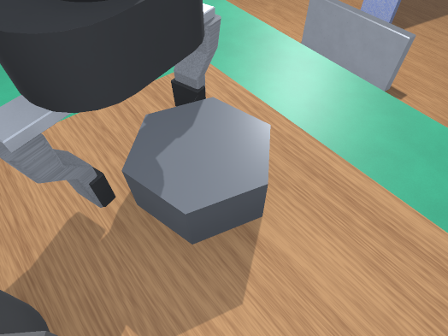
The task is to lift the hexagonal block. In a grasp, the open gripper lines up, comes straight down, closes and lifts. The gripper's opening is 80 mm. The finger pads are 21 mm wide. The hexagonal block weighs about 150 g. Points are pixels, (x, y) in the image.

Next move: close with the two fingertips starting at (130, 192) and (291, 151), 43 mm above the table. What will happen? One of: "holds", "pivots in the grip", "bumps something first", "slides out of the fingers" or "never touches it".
never touches it
